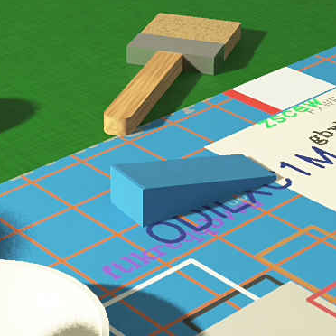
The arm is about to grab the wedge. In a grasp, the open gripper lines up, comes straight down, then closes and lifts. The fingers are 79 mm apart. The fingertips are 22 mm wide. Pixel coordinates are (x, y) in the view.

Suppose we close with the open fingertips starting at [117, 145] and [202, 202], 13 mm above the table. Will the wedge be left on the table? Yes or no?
No
